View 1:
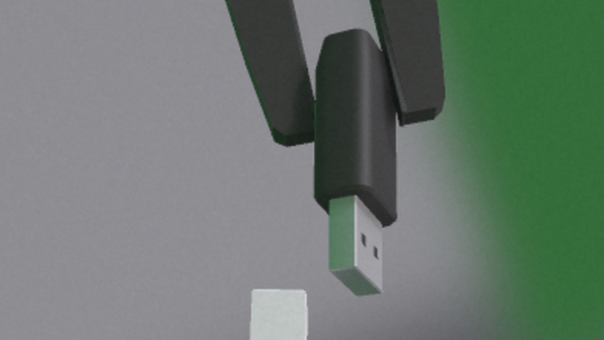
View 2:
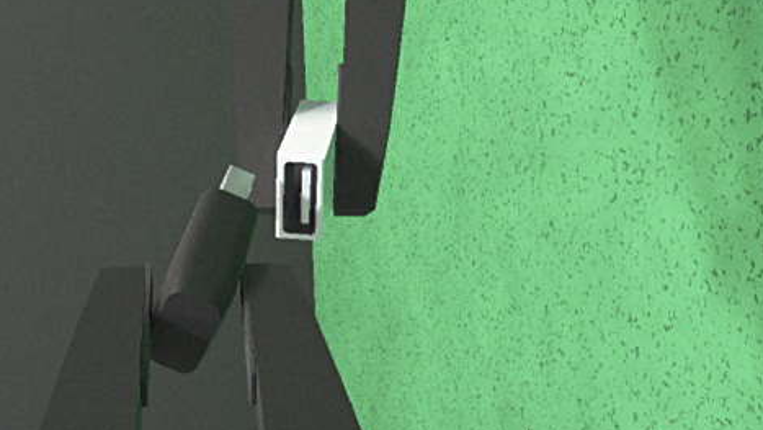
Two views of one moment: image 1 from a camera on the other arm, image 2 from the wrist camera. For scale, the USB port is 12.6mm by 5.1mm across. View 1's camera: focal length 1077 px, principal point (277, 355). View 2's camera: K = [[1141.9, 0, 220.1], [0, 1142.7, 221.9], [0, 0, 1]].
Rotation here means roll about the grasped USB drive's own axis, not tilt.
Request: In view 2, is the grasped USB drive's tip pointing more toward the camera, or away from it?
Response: away
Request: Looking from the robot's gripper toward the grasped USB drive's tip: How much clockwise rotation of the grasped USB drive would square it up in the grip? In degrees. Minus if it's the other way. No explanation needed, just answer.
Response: -21.9
